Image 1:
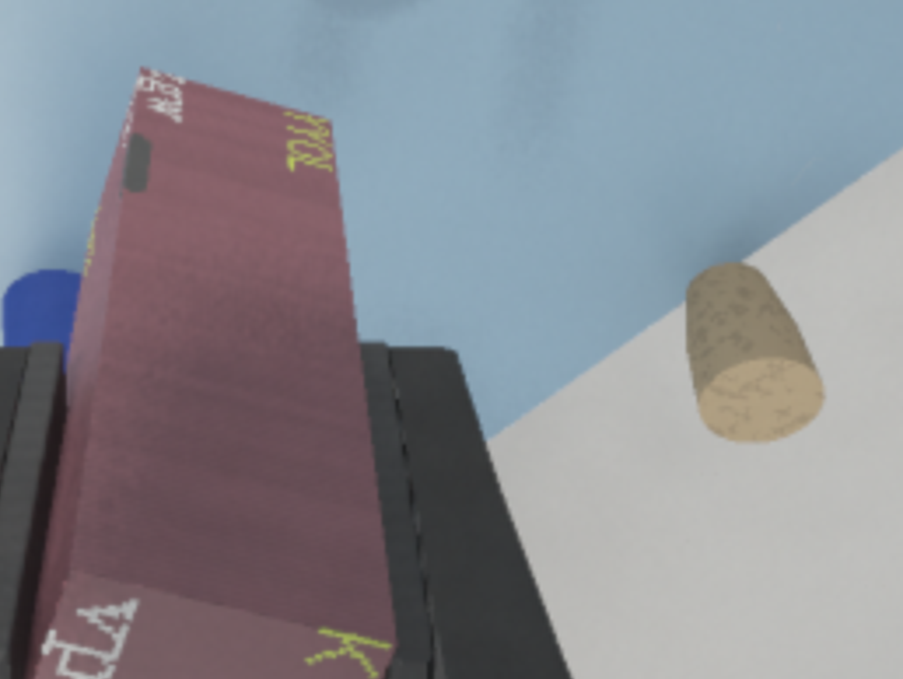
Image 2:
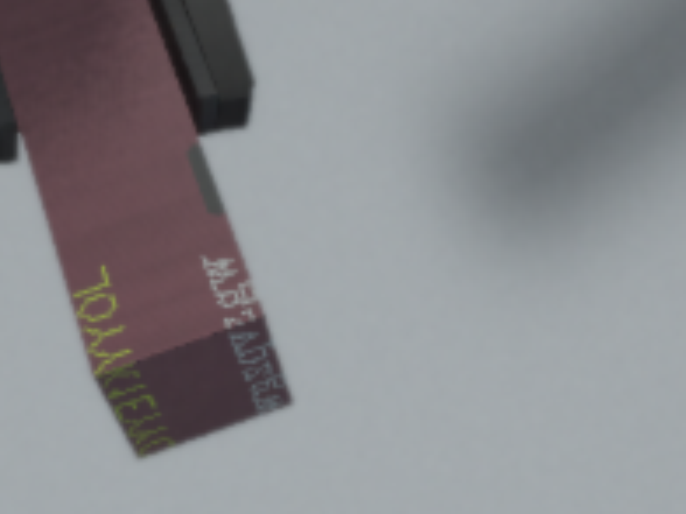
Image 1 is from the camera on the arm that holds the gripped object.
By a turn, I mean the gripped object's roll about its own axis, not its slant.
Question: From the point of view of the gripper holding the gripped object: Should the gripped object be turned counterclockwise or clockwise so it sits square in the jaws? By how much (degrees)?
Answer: 17 degrees counterclockwise
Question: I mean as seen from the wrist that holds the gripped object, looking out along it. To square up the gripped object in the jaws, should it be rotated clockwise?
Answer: no
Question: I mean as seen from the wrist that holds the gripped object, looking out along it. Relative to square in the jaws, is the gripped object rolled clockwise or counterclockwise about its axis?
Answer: clockwise
